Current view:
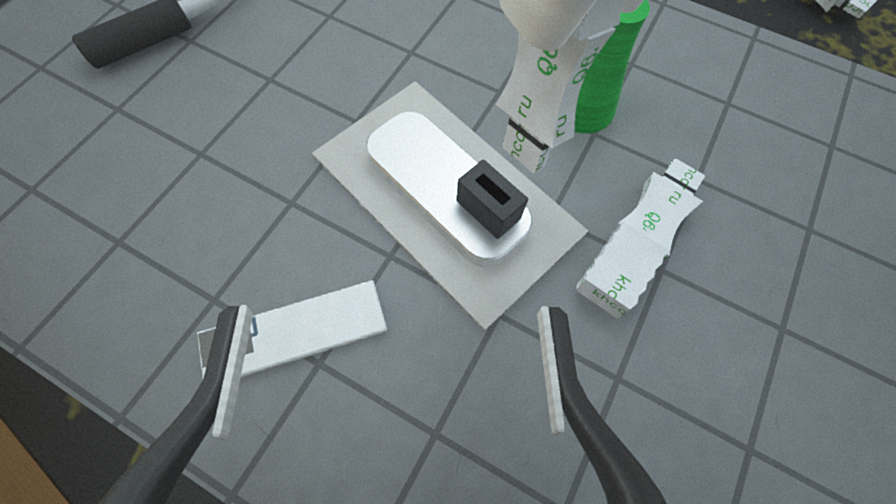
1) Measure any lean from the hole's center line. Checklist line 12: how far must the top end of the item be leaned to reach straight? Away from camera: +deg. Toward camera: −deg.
-14°
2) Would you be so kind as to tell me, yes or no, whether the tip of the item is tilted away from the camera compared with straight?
No
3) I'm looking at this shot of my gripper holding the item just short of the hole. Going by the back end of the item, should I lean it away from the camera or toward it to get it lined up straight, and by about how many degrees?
Toward the camera, 14°
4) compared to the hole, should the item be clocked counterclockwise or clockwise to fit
counterclockwise
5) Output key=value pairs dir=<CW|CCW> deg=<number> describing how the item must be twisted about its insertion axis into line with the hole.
dir=CCW deg=5
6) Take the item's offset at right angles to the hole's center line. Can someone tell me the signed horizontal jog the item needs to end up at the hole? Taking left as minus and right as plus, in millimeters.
-7 mm
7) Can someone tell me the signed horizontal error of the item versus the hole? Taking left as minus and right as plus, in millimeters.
+7 mm
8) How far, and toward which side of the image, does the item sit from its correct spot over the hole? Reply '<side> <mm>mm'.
right 7mm
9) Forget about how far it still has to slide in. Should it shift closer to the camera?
No
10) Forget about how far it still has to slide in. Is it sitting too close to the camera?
Yes
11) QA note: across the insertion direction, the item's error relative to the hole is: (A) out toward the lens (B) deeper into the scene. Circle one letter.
A
